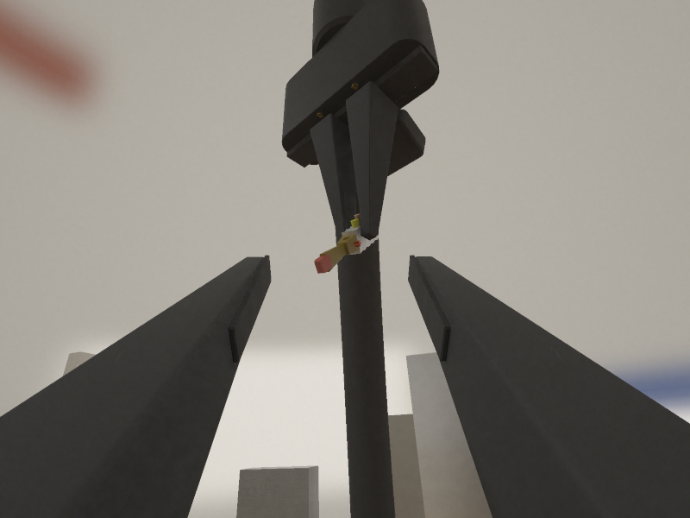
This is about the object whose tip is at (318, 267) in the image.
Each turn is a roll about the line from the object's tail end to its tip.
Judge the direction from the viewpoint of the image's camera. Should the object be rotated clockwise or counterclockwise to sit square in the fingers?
counterclockwise

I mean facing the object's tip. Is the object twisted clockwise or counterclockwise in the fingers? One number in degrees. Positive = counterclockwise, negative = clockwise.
-15
